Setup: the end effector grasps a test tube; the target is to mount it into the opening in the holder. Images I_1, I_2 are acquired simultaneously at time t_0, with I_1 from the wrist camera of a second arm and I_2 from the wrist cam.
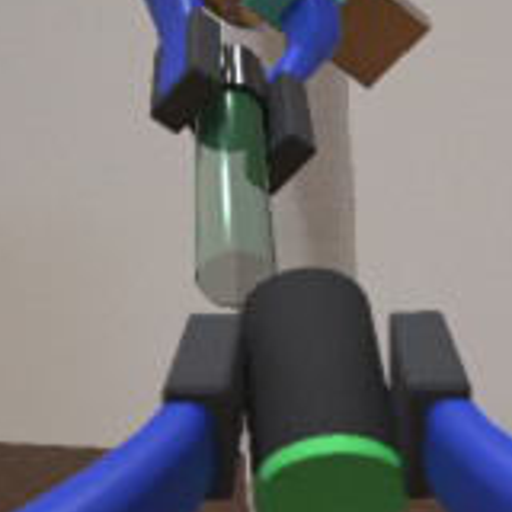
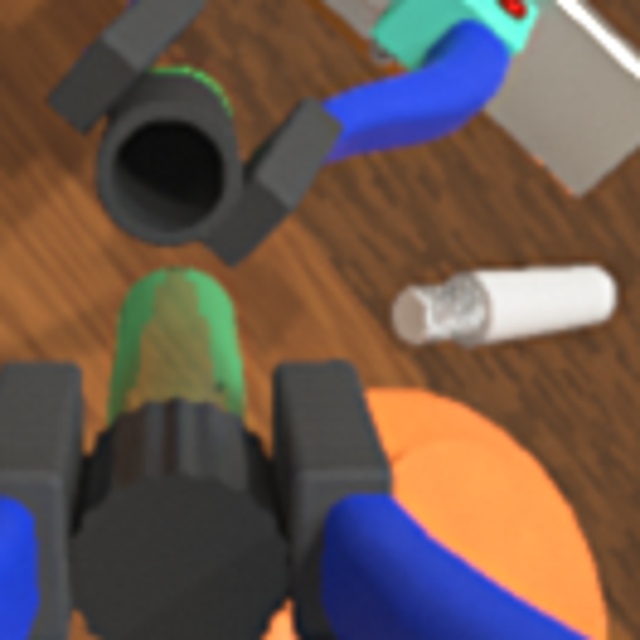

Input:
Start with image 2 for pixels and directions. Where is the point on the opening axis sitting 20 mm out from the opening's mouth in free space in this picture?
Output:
(167, 221)

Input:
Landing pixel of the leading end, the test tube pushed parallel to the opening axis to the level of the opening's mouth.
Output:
(176, 278)

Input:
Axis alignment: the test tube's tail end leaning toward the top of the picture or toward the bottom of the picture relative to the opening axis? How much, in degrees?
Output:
0 deg

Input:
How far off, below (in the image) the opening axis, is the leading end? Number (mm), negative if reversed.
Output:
10.3

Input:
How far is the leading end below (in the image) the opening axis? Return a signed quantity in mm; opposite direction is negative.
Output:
10.3

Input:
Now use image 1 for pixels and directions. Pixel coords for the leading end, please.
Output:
(236, 280)

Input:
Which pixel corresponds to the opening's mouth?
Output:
(305, 315)

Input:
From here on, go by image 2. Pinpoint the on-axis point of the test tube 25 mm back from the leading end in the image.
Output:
(177, 418)

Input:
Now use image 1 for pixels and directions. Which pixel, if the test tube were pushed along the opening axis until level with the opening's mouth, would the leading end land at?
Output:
(241, 365)

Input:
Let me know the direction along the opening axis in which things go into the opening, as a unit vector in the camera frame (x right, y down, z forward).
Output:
[0.15, 0.55, -0.82]

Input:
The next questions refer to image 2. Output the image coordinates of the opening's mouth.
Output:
(168, 175)

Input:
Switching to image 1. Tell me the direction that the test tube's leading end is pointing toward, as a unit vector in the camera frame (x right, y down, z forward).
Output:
[0.15, 0.55, -0.82]

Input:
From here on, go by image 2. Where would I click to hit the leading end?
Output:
(176, 321)

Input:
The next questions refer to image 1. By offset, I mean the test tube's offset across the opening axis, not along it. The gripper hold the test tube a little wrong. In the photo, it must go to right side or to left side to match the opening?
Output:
Right side
